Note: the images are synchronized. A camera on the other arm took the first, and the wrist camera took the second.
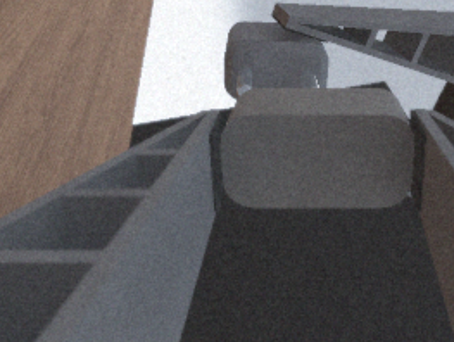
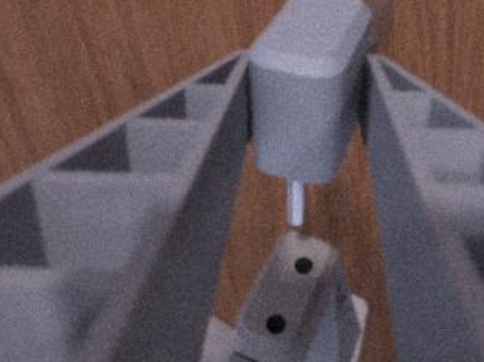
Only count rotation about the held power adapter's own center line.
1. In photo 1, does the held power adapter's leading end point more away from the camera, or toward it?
Toward

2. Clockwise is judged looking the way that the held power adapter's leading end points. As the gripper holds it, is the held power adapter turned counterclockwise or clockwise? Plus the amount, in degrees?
Clockwise, 17°

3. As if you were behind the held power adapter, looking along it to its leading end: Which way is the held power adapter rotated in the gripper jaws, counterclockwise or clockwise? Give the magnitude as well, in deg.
Clockwise, 17°
